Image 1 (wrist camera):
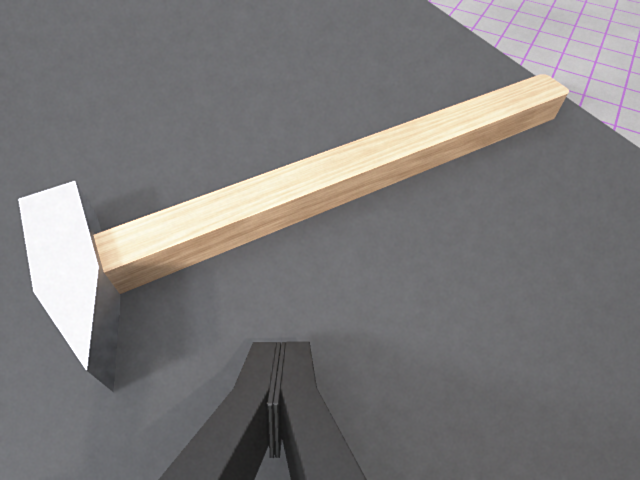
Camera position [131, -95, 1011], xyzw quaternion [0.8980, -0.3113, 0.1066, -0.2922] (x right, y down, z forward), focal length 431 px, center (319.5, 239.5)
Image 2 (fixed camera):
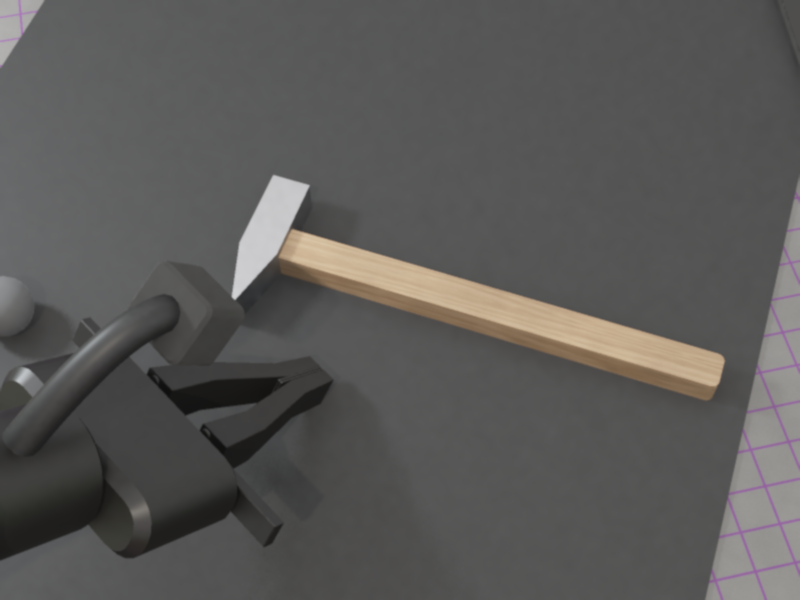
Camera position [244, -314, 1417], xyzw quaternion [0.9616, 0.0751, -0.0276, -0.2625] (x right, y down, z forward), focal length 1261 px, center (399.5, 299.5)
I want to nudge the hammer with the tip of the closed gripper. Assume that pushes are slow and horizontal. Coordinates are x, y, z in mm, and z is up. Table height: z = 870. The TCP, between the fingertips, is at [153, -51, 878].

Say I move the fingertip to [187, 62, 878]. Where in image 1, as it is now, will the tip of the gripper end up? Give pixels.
[200, 134]

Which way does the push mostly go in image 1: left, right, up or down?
up

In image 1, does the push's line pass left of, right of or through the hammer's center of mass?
Right of it

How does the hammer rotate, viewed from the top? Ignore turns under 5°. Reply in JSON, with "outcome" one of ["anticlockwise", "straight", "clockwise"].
{"outcome": "anticlockwise"}

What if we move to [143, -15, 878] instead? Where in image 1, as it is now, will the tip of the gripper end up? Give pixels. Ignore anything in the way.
[199, 301]

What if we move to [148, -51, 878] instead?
[270, 373]
